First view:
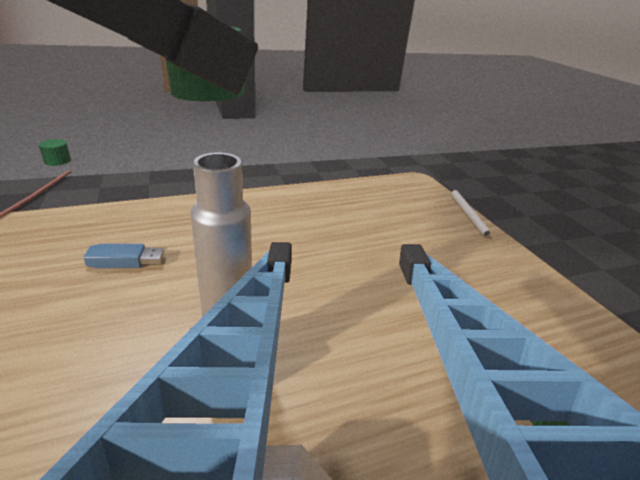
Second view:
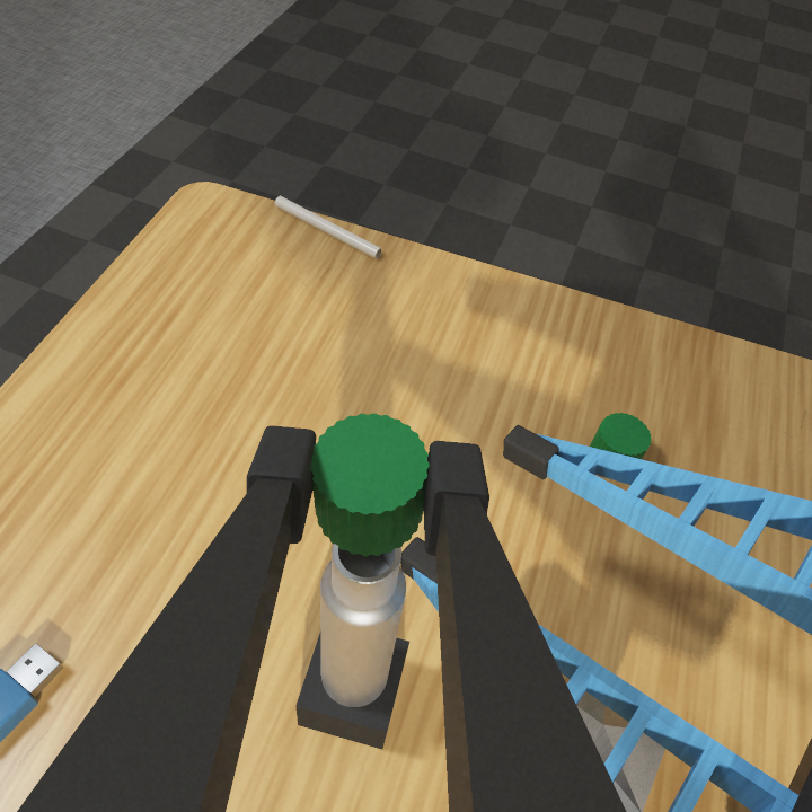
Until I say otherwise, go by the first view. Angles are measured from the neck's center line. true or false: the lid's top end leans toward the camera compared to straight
false
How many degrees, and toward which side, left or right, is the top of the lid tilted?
2 degrees, left
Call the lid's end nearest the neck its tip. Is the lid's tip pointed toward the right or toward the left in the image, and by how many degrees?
Toward the right, 2°
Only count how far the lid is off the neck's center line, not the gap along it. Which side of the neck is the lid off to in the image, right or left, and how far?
Left, 1.3 mm
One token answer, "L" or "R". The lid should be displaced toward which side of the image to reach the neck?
R
